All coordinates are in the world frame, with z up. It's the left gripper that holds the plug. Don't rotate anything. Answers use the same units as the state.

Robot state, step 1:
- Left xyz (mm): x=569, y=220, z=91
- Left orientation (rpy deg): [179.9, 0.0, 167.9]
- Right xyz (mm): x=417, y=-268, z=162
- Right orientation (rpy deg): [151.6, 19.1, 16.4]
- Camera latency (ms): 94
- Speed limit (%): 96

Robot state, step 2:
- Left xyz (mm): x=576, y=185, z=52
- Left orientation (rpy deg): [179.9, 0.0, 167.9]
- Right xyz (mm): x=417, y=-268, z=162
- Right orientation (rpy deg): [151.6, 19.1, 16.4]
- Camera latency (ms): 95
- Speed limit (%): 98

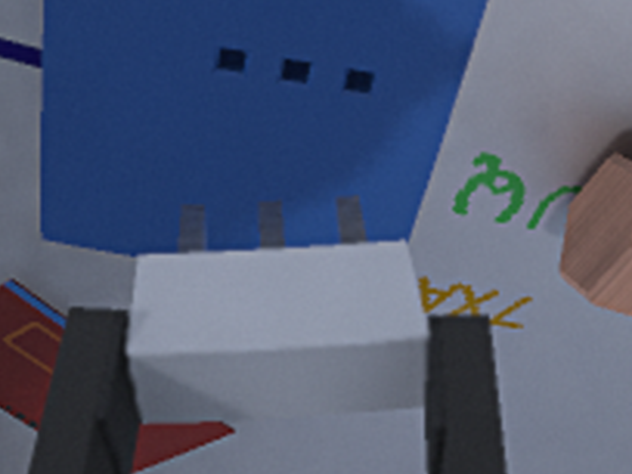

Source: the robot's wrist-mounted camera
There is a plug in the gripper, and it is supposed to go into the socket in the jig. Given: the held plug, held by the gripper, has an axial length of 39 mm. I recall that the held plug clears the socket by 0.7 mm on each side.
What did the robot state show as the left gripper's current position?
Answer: x=576, y=185, z=52
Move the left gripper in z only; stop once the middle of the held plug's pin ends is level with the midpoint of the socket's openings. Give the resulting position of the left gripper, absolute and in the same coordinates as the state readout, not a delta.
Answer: x=576, y=185, z=16
